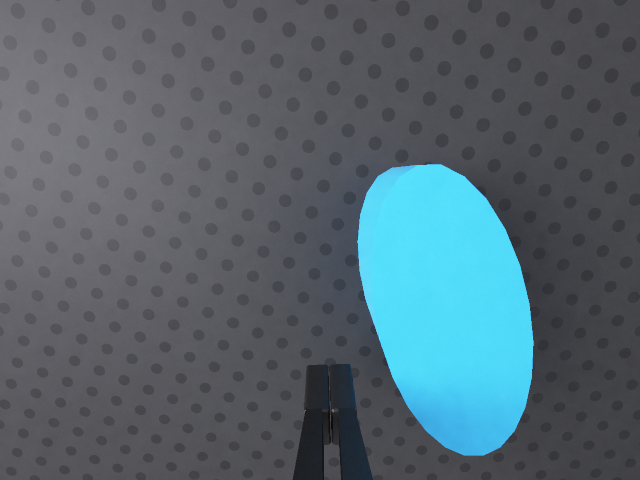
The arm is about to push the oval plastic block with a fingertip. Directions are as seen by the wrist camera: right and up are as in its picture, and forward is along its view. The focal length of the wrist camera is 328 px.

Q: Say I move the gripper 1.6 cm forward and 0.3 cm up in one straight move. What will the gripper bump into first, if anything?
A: Nothing

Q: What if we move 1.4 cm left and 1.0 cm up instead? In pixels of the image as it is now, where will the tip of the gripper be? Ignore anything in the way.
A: (286, 347)

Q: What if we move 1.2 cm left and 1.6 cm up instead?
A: (291, 329)

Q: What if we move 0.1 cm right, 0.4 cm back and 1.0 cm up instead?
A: (333, 350)

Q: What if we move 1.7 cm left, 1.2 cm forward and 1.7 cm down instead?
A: (280, 412)

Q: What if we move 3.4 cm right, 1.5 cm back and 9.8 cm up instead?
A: (457, 39)
